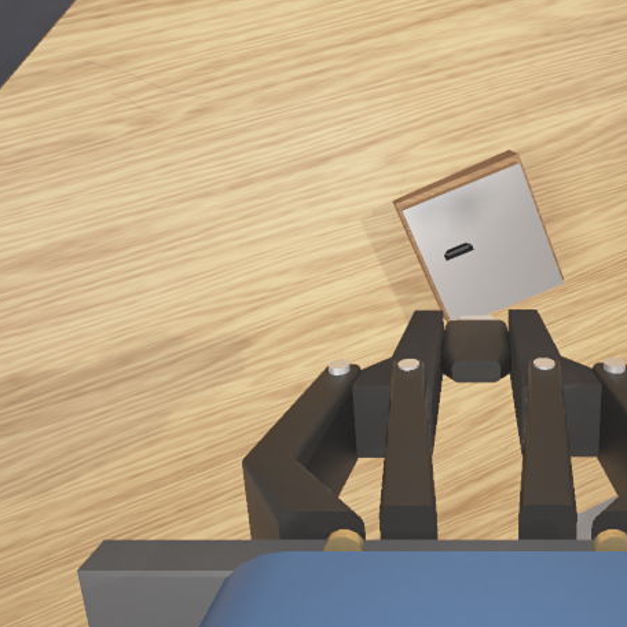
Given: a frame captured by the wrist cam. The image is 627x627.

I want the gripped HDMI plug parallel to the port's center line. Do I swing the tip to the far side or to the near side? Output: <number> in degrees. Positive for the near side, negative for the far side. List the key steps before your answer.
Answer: If it were straight, the gripped HDMI plug would be seen about 24° from end-on
It's seen about 22° from end-on
Its rear end leans 24 - 22 = 2° to the near side, so its tip points to the far side
Answer: 2
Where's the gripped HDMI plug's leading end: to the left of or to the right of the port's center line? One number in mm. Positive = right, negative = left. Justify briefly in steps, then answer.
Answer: Tip at (475, 322), port at (458, 250)
Gap along the axis ≈ 87.1 mm
Pushed straight in, it lands at (455, 250)
Its miss has a component of 2.4 px left
Scale that way ≈ 2.05 px/mm
Offset = 2.4 / 2.05 = 1.2 mm
Answer: -1.2
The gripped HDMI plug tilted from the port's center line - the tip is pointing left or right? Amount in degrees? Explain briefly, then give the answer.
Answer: Tip at (475, 322)
30 mm back along its center line: (476, 364)
If it were straight, that would be at (488, 367)
The difference has a component of 11.0 px left
At about 3.76 px/mm, that's 11.0 / 3.76 = 2.9 mm
Its rear end leans asin(2.9 / 30) = 6° that way, so its tip points right
Answer: right, 6°
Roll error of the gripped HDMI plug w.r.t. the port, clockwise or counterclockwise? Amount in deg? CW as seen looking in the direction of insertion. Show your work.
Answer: Across its tip, its midline runs from (454, 322) to (497, 321)
Matched to the port, that would run from (455, 329) to (496, 314)
So it's rolled about 21° clockwise
Answer: clockwise, 21°
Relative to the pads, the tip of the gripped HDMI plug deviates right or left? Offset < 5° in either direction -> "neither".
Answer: neither
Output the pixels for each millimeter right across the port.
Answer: 2.1
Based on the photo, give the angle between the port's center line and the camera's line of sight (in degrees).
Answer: 16°
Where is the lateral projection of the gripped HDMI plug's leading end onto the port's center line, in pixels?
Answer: (479, 322)
